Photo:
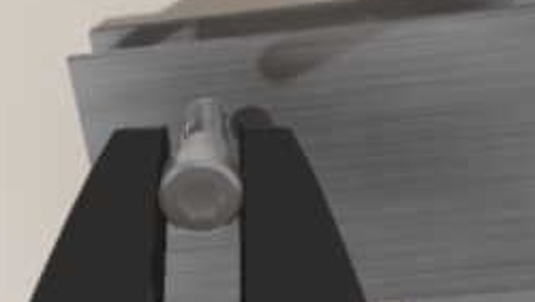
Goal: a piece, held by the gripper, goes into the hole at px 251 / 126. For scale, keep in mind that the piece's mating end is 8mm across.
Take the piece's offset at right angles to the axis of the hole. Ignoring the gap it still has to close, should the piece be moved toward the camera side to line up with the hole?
No
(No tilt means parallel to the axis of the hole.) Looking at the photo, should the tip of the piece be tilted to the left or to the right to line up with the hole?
To the right.
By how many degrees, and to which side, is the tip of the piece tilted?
4° to the left
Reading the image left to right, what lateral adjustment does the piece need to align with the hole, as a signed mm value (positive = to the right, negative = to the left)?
+9 mm
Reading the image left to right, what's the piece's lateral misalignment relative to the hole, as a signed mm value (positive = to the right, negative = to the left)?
-9 mm
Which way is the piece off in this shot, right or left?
It's off to the left.
